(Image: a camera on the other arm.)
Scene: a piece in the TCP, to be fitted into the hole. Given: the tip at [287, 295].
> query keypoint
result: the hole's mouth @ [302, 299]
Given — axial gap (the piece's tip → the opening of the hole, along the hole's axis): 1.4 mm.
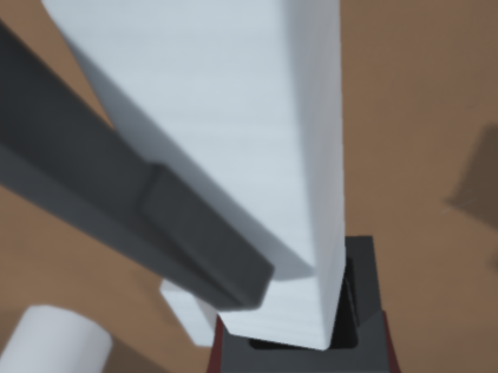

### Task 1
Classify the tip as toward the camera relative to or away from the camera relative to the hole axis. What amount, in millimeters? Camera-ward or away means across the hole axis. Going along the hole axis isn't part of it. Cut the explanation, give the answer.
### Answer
0.0 mm

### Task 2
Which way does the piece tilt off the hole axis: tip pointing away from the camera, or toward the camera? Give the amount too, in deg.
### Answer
2° away

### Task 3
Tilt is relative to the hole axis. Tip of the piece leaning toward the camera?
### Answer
No

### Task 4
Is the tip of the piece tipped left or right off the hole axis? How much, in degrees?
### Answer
6° right

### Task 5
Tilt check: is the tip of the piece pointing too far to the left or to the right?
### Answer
right

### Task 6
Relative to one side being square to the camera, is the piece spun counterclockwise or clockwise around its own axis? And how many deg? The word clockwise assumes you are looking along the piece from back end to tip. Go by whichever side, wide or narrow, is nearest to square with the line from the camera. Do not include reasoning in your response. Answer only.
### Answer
25° clockwise

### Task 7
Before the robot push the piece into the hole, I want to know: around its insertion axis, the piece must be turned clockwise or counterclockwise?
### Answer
Counterclockwise

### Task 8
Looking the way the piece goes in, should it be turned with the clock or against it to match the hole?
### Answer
Against it

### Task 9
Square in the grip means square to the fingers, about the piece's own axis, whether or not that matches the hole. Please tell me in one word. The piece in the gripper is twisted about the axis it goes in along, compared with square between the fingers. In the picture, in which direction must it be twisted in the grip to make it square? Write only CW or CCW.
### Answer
CW

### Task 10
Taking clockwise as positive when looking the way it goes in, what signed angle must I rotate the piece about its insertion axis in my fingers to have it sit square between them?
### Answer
5°
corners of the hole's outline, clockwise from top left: [251, 256], [351, 254], [360, 347], [248, 348]
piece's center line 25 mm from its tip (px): [266, 213]
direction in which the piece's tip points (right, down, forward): [0.15, 0.48, 0.87]
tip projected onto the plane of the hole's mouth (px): [287, 299]
